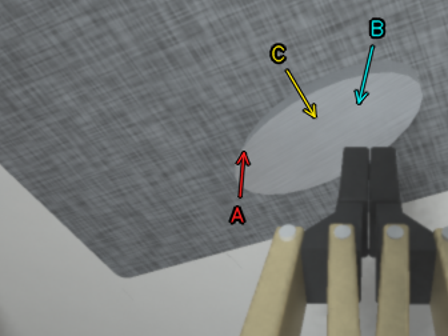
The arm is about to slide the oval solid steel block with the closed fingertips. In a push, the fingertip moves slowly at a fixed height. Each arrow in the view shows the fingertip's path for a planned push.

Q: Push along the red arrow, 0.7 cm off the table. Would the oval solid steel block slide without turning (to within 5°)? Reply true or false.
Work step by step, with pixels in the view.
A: The push goes from (240, 196) to (243, 153).
In the view, it goes mostly up.
The center of mass is at (324, 131).
The push's line passes left of the center of mass.
Pushing up, left of the center of mass, turns it clockwise.
Answer: false
